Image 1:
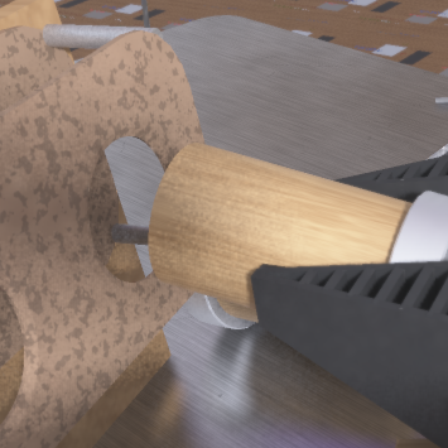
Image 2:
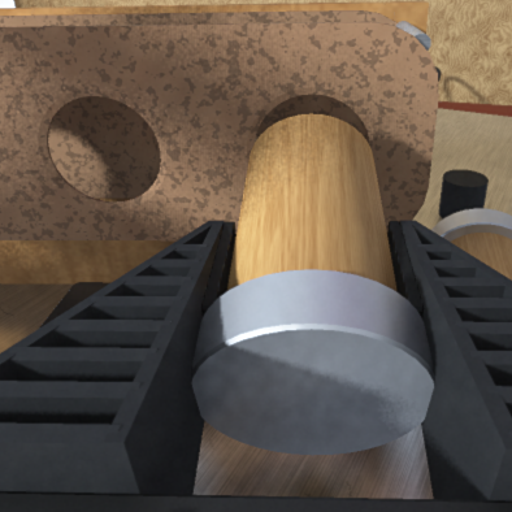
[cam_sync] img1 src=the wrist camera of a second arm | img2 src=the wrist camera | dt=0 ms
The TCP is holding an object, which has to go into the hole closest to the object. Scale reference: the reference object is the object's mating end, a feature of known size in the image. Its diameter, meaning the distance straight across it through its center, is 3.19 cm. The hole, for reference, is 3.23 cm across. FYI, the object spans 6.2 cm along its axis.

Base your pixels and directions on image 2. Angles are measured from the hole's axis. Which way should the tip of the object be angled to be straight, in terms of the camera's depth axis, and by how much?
Away from the camera, 13°
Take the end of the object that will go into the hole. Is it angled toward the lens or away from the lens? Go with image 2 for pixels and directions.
Toward the lens
